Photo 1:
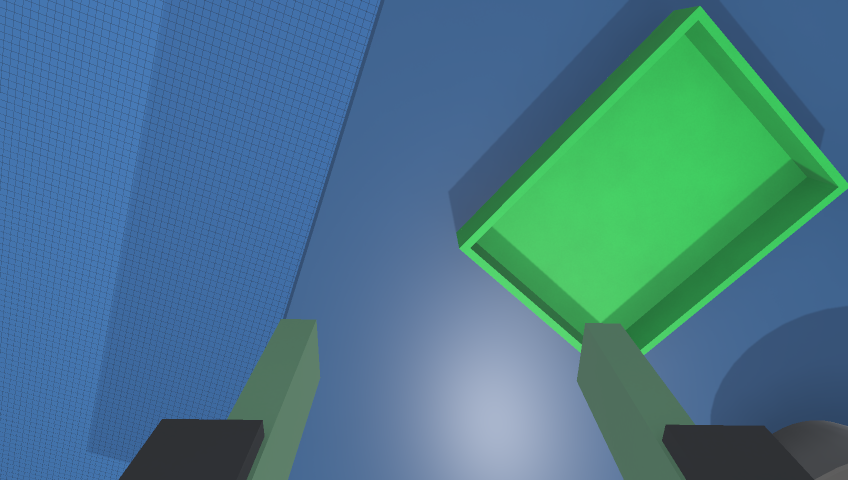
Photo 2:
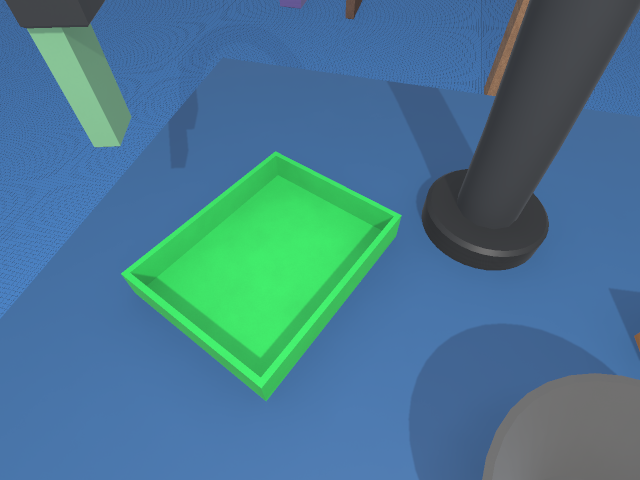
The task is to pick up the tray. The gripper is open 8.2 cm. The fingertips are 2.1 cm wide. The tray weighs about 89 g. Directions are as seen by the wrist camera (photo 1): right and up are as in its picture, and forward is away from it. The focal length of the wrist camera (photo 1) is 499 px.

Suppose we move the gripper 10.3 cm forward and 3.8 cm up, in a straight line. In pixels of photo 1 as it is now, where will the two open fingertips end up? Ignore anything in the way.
[360, 231] and [517, 234]

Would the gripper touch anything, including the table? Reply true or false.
false
